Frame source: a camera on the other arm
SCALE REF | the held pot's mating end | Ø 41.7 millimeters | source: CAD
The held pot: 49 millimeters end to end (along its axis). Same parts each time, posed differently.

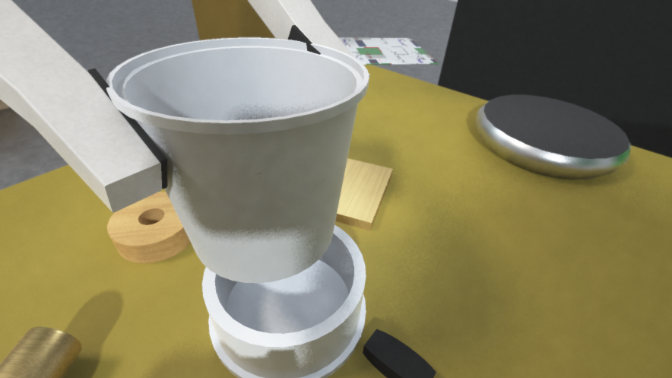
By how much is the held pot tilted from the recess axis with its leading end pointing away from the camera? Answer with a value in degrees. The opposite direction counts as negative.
-2.0
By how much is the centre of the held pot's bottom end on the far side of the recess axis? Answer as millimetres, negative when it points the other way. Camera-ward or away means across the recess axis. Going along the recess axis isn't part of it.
+6.8

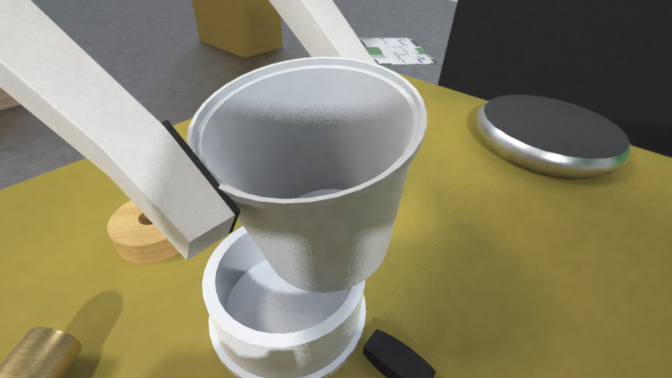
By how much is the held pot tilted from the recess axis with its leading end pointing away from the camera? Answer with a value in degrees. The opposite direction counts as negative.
+7.9
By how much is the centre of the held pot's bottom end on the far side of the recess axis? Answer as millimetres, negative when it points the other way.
+9.5

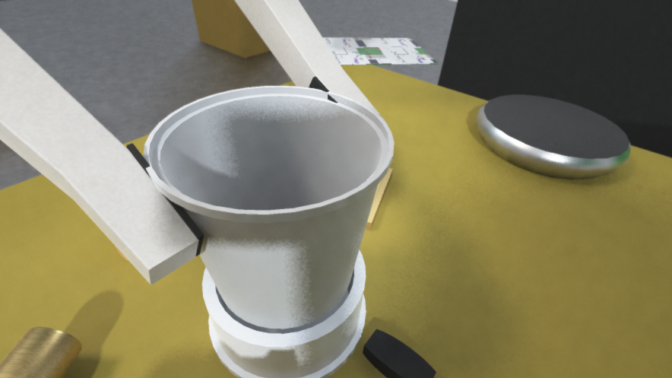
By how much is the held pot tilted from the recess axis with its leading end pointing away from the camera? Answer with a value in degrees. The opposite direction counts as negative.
0.0
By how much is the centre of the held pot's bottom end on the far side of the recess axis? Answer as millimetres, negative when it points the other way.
0.0

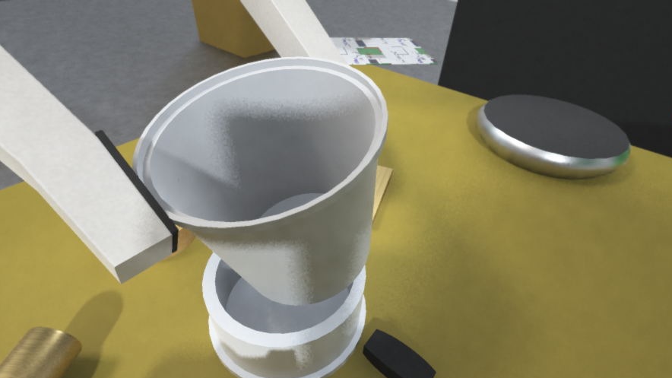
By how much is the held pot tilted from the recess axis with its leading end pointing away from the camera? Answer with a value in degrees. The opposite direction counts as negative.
+8.8
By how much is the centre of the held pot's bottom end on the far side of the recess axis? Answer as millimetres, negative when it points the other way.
+5.0

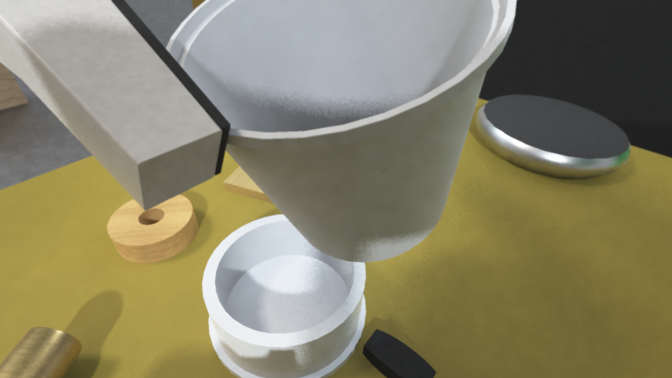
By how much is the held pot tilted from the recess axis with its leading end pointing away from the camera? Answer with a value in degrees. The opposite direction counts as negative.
+14.8
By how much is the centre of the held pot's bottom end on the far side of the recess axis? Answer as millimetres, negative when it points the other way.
+2.2

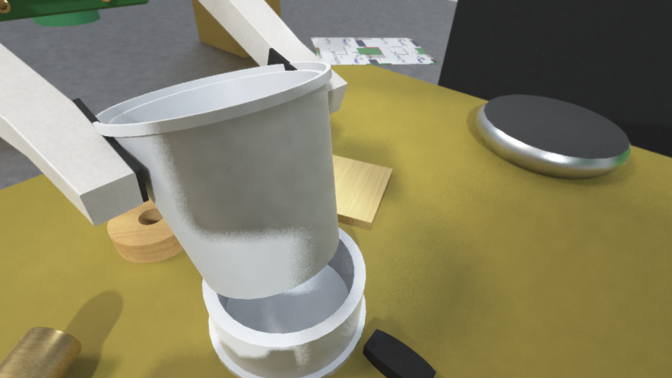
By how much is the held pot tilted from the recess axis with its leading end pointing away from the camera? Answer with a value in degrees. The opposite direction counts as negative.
-13.4
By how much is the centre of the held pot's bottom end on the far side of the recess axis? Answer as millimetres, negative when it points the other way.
+2.0
